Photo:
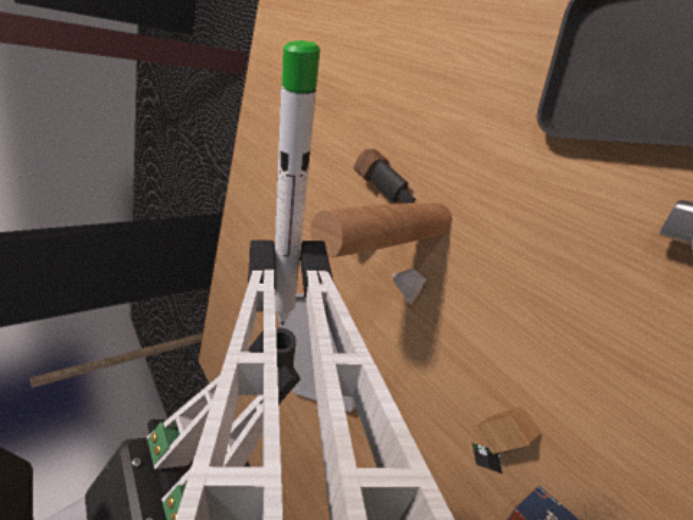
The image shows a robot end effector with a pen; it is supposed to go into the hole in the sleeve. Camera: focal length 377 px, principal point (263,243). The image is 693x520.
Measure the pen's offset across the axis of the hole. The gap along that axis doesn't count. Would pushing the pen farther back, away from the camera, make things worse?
No
